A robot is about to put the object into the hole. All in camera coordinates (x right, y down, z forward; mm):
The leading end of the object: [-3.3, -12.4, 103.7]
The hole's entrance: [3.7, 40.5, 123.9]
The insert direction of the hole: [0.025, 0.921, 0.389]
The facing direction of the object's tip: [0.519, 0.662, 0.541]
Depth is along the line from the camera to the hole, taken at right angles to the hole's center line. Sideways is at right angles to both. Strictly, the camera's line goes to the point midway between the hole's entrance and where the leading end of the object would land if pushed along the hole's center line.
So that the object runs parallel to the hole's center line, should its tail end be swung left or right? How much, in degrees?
30° right
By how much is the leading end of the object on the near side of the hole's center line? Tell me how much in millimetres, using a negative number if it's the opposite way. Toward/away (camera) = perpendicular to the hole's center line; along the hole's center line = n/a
-2.1
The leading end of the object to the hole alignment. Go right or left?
Right
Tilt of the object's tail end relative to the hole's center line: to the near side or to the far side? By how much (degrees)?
16° to the near side
